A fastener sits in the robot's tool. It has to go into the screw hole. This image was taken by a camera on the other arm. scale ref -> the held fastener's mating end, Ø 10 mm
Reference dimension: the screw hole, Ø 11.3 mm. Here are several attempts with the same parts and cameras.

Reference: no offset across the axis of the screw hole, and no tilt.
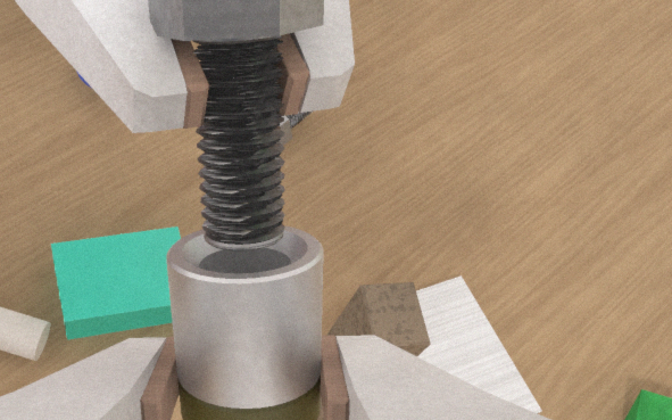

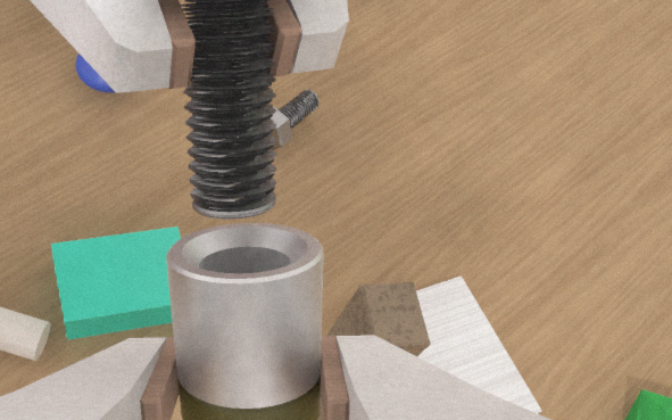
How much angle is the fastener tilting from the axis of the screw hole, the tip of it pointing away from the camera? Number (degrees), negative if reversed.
0
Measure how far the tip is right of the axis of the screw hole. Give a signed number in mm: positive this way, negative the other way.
-1
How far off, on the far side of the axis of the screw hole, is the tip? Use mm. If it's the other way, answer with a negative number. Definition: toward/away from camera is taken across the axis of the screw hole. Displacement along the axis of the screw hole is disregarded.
-2
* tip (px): [233, 205]
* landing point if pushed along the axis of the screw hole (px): [235, 253]

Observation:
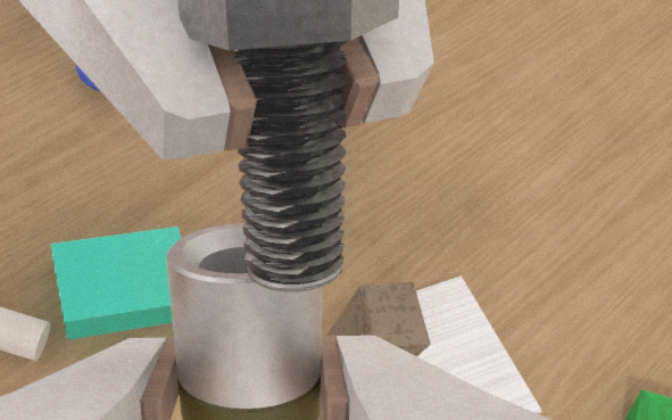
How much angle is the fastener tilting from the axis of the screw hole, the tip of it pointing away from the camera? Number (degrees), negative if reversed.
4
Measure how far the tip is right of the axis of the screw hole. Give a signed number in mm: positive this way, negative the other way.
5
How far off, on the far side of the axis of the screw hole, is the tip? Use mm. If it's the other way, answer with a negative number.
-14
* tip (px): [294, 270]
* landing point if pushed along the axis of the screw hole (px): [294, 295]

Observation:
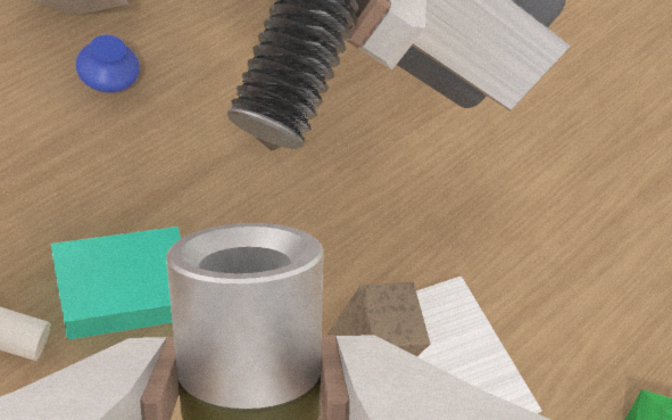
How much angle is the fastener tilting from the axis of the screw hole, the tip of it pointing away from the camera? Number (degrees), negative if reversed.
-24
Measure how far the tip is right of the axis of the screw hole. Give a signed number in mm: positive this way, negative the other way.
3
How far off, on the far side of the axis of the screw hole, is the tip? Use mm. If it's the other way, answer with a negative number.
4
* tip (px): [263, 132]
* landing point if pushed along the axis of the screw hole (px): [265, 236]

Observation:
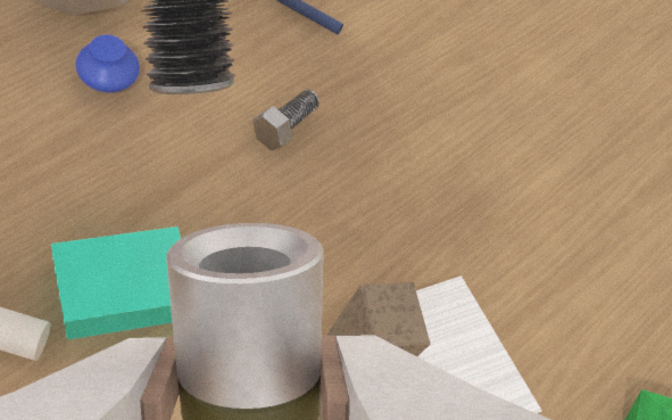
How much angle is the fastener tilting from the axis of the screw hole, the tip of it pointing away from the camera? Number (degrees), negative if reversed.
0
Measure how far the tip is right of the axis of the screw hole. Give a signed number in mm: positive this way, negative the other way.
-5
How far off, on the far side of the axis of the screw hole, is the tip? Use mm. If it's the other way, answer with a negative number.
3
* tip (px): [191, 87]
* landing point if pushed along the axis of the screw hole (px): [202, 242]

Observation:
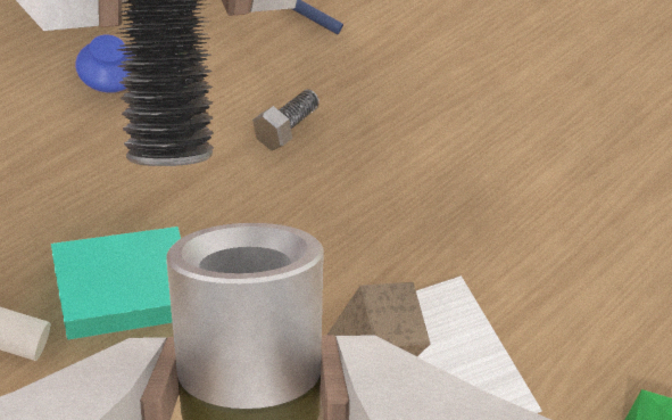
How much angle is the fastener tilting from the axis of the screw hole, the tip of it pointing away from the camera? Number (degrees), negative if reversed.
-3
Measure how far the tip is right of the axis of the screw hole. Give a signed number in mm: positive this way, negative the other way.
-8
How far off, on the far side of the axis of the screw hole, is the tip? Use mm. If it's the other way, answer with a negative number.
-2
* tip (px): [169, 157]
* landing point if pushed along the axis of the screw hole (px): [178, 258]
